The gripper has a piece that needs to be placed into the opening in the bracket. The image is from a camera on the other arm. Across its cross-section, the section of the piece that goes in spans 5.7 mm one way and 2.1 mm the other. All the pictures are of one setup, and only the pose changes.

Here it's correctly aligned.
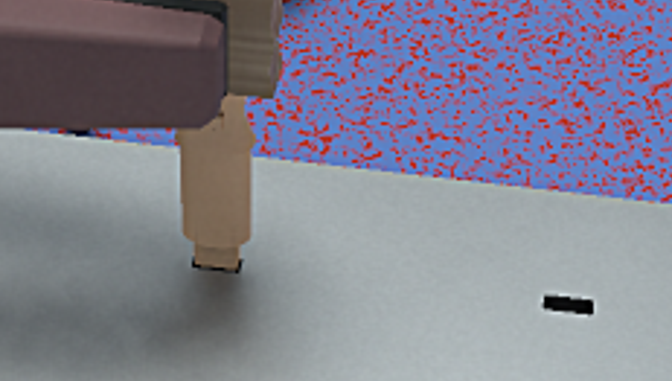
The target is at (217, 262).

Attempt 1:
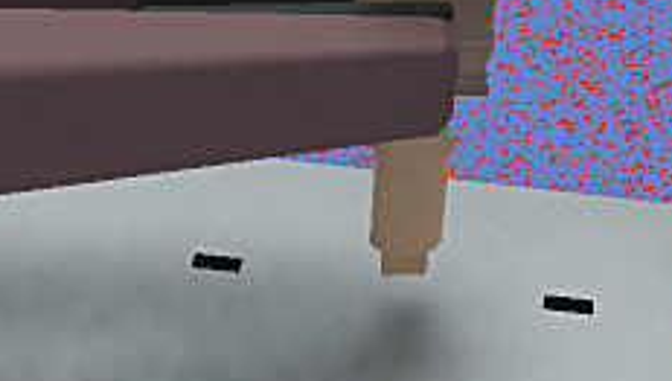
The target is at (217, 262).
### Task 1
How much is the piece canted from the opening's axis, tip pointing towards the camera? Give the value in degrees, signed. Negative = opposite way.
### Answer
0

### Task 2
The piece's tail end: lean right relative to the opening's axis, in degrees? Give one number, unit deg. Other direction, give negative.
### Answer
0

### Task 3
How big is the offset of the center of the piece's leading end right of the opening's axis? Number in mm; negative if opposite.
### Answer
24.2
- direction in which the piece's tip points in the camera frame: [-0.03, 0.70, 0.71]

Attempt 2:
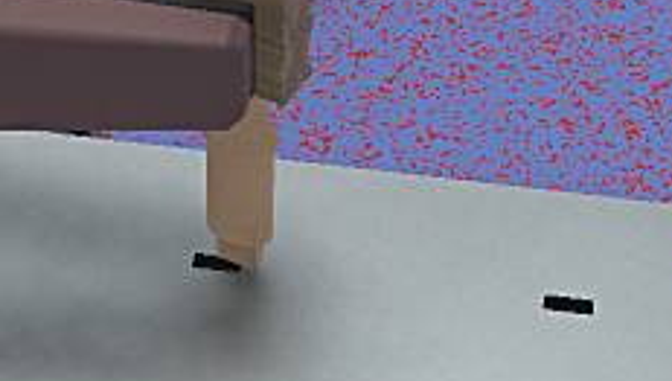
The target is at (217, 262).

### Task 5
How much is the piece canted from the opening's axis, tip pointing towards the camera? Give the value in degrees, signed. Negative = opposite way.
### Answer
0

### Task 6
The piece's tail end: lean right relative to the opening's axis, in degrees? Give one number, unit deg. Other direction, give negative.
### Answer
0

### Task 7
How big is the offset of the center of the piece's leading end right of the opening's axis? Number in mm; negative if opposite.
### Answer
3.0
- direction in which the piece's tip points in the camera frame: [-0.03, 0.71, 0.71]

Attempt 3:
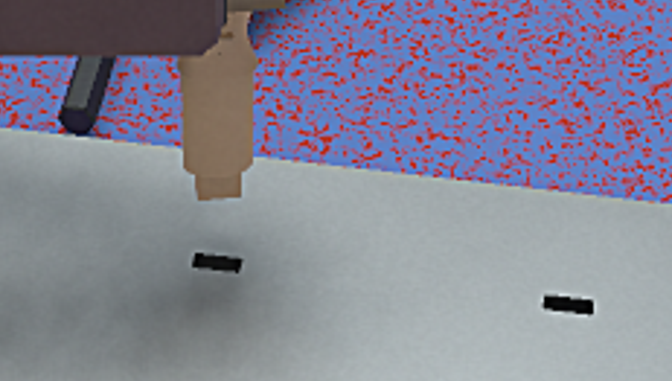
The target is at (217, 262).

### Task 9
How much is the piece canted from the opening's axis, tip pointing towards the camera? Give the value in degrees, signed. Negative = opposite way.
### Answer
1

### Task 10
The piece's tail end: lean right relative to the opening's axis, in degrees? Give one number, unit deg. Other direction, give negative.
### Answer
0

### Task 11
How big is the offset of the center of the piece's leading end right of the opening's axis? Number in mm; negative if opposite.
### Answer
0.3
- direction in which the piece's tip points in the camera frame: [-0.03, 0.72, 0.69]

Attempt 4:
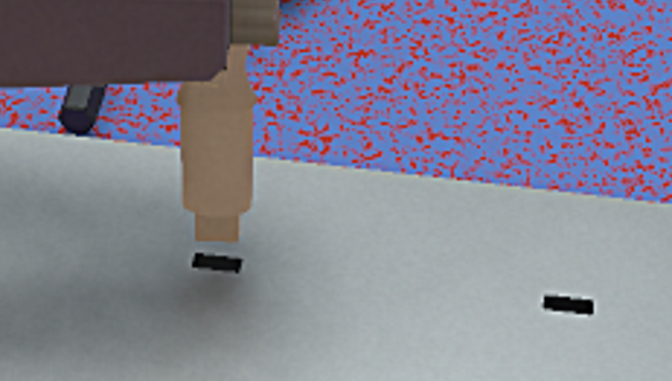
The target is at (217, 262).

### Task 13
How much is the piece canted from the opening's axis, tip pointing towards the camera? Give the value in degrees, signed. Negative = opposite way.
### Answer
7

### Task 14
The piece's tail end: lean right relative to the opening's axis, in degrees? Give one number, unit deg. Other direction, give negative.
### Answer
0

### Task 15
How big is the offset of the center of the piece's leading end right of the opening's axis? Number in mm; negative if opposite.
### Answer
0.1
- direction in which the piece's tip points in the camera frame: [-0.02, 0.79, 0.61]

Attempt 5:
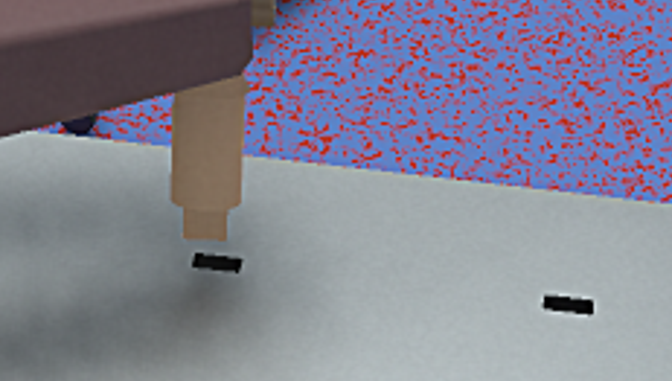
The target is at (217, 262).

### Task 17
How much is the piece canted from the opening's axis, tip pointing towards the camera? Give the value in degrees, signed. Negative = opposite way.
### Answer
14

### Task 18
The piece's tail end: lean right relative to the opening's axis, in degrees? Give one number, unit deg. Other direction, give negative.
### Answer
2

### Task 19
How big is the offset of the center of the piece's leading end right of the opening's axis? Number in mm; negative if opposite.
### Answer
-1.6
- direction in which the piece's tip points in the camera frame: [-0.06, 0.86, 0.51]

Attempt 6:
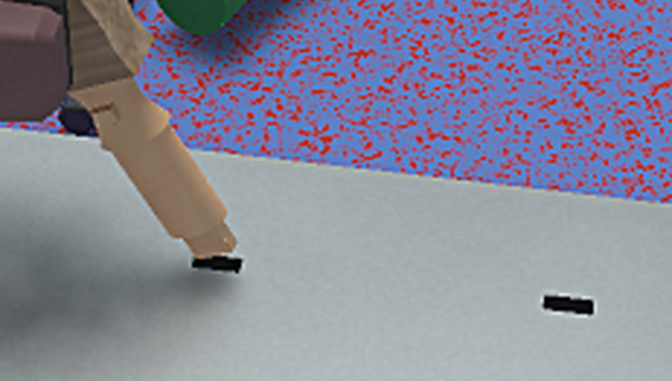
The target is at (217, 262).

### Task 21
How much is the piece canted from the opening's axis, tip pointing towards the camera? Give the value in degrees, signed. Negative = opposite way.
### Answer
7

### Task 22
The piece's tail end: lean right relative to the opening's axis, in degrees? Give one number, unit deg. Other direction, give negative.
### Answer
-29

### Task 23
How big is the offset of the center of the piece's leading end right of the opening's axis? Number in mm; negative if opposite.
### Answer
0.1
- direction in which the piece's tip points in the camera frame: [0.46, 0.69, 0.56]

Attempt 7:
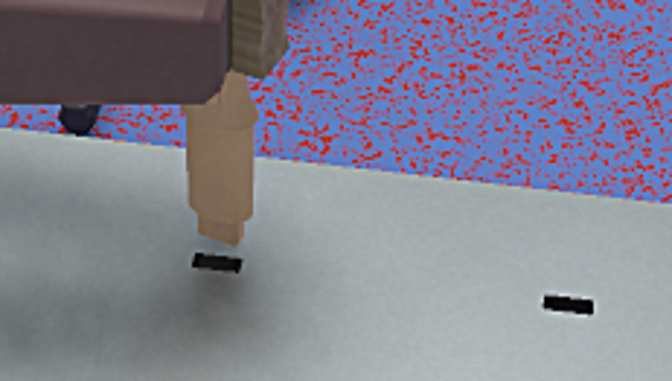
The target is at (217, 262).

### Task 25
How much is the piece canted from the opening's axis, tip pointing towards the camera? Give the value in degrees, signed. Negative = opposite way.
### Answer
0

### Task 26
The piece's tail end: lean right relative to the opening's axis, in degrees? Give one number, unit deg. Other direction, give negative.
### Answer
0

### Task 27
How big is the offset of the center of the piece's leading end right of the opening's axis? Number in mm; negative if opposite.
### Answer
0.5
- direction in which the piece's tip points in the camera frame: [-0.03, 0.71, 0.70]
